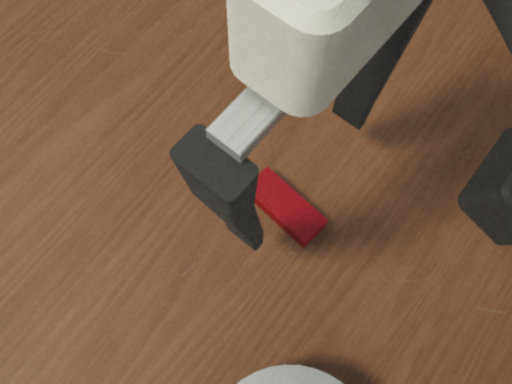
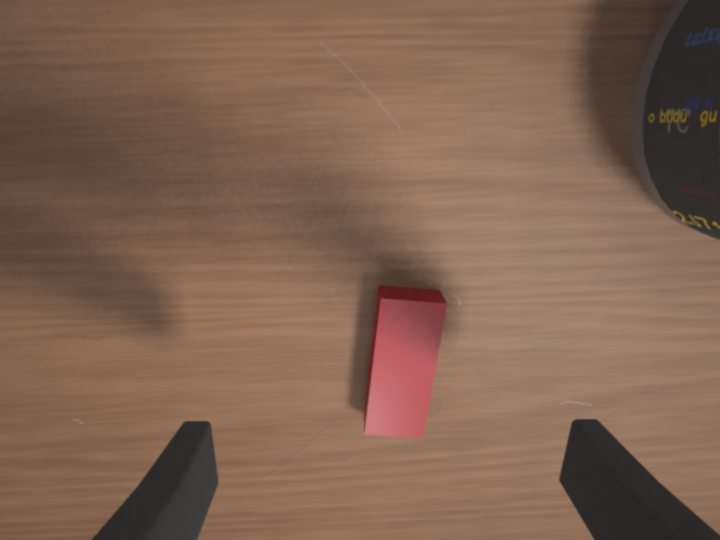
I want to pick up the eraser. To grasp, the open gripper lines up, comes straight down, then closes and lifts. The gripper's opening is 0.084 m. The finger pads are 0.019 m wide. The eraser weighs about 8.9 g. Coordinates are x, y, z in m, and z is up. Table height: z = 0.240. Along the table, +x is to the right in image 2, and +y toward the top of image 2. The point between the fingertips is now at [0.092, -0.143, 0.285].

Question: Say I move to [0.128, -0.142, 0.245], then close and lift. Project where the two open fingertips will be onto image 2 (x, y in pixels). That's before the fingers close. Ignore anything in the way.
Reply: [361, 356] and [612, 355]

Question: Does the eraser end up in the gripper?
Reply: Yes.
